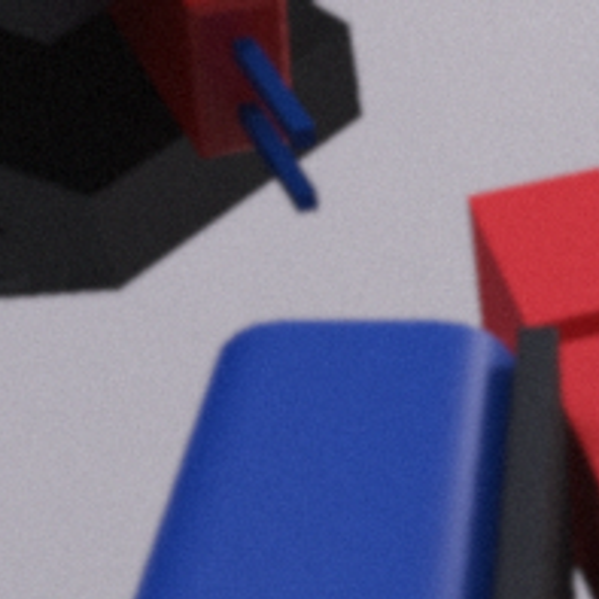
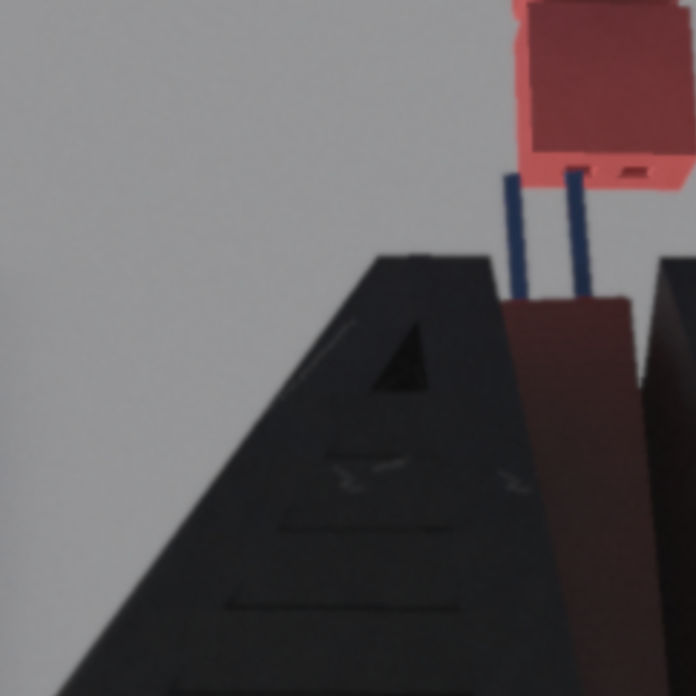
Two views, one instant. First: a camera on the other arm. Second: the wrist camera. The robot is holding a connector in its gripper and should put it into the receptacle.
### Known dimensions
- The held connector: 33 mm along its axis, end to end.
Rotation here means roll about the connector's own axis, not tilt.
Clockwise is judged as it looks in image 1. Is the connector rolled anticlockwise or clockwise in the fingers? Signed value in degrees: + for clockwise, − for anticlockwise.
6
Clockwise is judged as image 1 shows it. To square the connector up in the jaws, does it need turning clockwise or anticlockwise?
Anticlockwise
